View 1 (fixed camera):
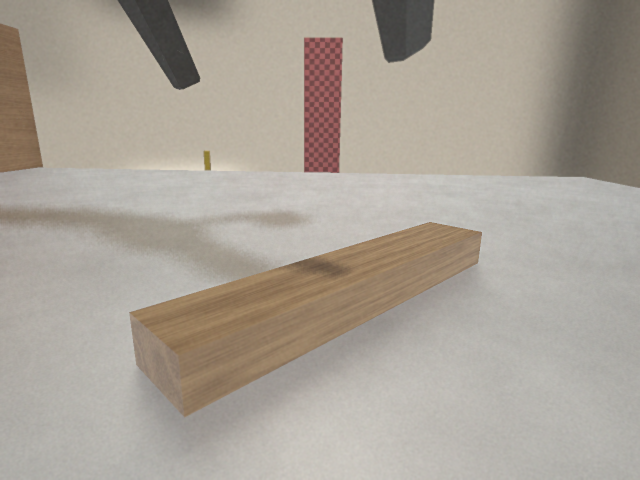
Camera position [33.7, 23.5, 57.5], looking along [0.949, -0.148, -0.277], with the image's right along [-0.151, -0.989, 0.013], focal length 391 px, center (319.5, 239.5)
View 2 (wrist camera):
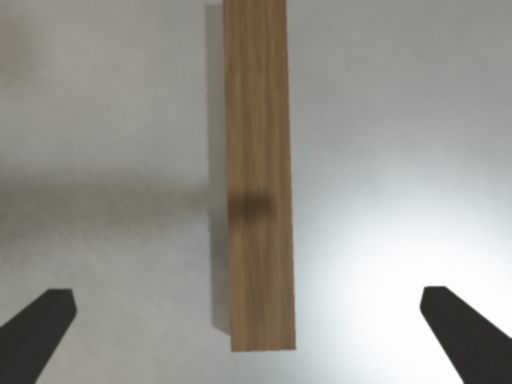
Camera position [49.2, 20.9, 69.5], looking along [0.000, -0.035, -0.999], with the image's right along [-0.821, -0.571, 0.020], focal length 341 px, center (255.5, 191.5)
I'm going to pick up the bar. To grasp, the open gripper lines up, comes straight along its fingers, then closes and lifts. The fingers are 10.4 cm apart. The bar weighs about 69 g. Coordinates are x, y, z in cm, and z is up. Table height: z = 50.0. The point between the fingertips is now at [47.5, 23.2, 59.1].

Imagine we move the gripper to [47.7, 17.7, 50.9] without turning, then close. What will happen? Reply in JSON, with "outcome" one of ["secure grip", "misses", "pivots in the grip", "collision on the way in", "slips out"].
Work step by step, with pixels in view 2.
Open fingertips: [208, 170] and [397, 169]
Their height above the table: 0.9 cm
Way in: clear.
The fingers overlap it by 1.3 cm from their tips.
Width at the pads: 3.3 cm
Once gripped, the pads press on it head-on.
Weight: about 69 g
Center of mass: [258, 174]
The pads can hold that.
Answer: {"outcome": "secure grip"}
